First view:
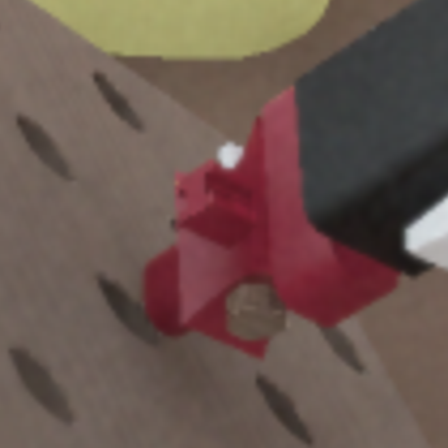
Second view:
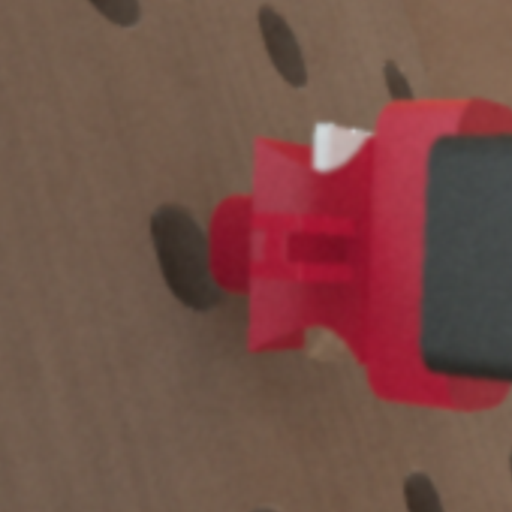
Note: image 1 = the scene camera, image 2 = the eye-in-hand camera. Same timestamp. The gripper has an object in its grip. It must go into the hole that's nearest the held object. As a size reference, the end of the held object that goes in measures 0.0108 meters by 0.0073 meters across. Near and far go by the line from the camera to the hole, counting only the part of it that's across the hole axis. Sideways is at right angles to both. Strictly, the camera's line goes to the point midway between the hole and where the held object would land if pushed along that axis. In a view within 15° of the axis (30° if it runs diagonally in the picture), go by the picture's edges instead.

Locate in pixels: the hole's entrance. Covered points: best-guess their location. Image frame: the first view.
(128, 310)

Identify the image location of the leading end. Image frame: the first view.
(164, 299)

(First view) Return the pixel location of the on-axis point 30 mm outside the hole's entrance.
(303, 133)

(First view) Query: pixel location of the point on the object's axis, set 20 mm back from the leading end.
(279, 226)

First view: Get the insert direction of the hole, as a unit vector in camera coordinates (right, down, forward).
[-0.67, 0.64, 0.38]

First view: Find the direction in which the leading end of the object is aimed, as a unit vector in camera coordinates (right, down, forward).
[-0.64, 0.34, 0.69]

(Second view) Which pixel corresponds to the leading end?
(234, 244)

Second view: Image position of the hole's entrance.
(190, 258)

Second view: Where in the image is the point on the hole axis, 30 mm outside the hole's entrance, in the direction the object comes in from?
(421, 146)

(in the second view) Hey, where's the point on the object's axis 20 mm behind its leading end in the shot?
(379, 251)

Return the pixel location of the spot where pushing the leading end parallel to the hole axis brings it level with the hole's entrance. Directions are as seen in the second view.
(211, 255)

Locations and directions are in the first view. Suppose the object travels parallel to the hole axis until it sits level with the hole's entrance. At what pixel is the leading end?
(145, 318)

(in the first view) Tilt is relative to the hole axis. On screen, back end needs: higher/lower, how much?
Higher, 10°

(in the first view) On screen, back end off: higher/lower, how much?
Lower, 10°

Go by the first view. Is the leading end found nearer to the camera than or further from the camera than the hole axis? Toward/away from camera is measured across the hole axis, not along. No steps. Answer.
Further

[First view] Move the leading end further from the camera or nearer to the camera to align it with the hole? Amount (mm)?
2.7 mm nearer

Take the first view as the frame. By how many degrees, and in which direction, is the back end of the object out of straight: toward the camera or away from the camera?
23°, toward the camera

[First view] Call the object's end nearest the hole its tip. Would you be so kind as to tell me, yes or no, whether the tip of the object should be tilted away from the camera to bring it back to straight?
No
